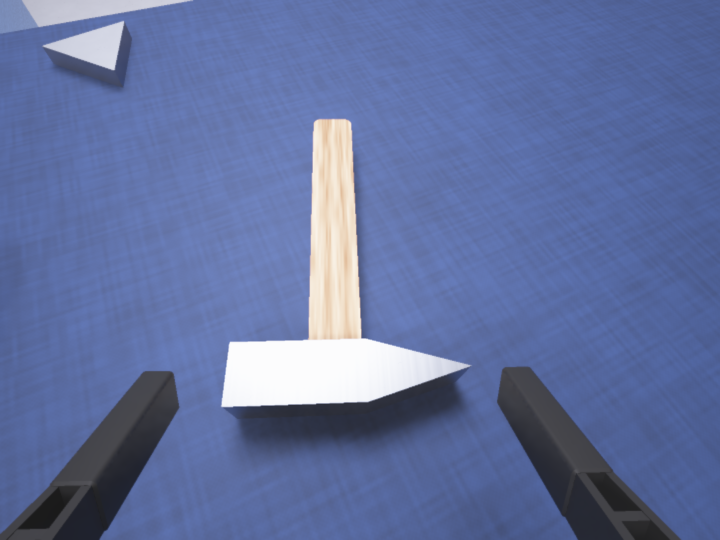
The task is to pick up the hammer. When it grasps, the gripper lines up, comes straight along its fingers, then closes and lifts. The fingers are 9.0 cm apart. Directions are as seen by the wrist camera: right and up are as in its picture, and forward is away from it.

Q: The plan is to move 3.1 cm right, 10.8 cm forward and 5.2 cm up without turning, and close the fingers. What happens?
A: A finger hits the hammer on the way in.
